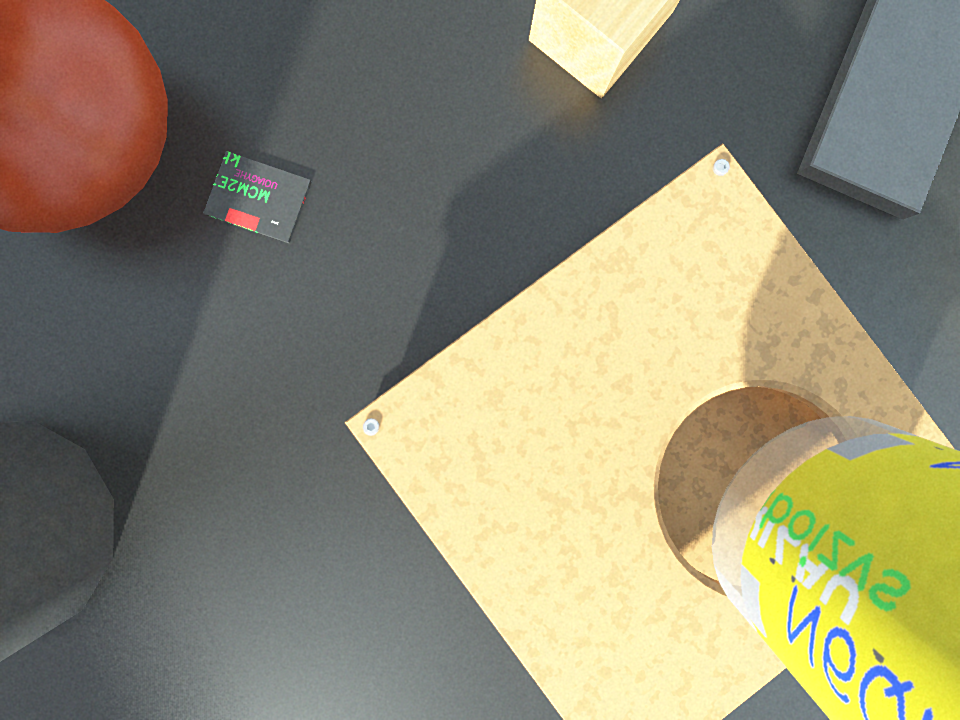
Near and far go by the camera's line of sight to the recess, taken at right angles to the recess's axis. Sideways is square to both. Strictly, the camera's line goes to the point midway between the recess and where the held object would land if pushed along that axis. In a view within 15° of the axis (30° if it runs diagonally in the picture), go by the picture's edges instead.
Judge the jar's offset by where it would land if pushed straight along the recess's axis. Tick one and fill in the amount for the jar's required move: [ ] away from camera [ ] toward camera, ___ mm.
Toward camera, 5 mm

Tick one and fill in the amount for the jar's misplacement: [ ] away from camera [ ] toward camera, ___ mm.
Away from camera, 5 mm

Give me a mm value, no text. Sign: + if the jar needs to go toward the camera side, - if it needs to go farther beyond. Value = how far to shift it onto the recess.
5

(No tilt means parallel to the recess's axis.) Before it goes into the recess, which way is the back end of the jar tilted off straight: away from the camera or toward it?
The back end is tilted 6.8° away from the camera.

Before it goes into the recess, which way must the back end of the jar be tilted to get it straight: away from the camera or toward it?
The back end must be tilted 6.8° toward the camera.

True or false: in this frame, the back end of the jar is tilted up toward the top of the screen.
False

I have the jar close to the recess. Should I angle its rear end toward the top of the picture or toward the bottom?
Top

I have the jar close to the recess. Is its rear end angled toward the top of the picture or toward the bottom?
Bottom

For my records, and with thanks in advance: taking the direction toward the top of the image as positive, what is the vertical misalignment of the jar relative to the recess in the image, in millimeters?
-3 mm

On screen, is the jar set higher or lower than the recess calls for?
lower

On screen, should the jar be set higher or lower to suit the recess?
higher
